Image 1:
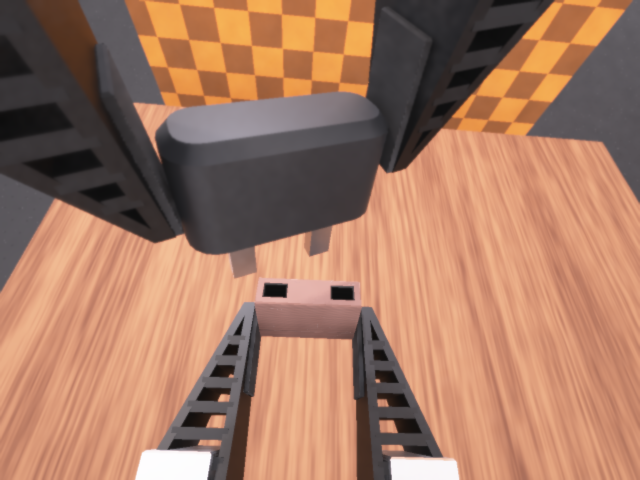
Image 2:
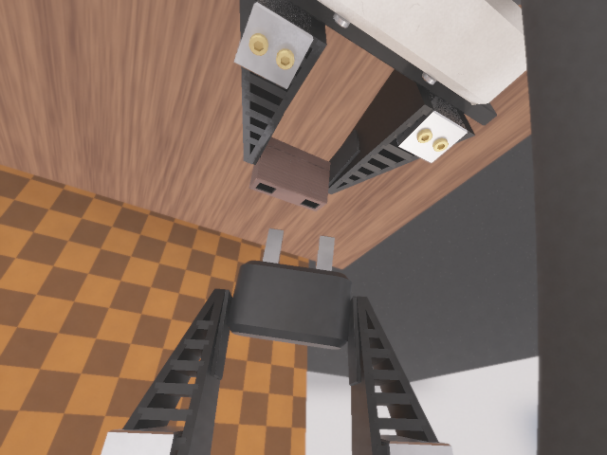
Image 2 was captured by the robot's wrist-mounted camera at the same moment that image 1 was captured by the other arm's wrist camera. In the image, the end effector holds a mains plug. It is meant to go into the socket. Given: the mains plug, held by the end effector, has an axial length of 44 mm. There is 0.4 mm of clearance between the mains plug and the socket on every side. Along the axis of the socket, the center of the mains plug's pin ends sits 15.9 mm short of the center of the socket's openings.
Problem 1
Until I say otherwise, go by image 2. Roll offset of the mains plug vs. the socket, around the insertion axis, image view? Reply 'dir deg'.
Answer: ccw 25

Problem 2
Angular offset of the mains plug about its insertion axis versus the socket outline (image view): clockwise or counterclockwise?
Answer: counterclockwise

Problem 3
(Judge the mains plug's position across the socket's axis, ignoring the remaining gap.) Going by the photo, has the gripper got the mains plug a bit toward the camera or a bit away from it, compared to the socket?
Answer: A bit away from the camera, 3.1 mm.

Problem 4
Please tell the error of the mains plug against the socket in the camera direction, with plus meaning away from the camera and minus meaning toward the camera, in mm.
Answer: +3.1 mm

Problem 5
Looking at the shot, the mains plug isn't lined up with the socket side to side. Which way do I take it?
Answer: Left

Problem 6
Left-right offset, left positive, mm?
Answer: -7.8 mm

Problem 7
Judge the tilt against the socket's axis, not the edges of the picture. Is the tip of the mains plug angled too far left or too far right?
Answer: Too far right

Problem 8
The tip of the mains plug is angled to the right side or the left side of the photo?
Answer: It is angled to the right side.
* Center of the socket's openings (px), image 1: x=308, y=291
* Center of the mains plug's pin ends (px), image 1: x=281, y=260
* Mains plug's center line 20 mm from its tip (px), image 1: x=281, y=208
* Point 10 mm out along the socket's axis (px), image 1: x=309, y=273
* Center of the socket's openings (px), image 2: x=288, y=196
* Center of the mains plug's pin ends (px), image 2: x=301, y=234
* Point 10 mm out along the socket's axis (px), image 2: x=285, y=216
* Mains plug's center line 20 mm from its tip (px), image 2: x=295, y=278
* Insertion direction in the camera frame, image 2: [0.10, -0.90, 0.42]
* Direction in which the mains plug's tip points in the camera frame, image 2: [0.13, -0.89, 0.44]
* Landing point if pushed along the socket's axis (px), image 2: x=305, y=202
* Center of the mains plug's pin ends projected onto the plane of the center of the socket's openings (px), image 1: x=283, y=291

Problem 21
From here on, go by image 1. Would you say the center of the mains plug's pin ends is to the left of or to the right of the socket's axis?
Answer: Left
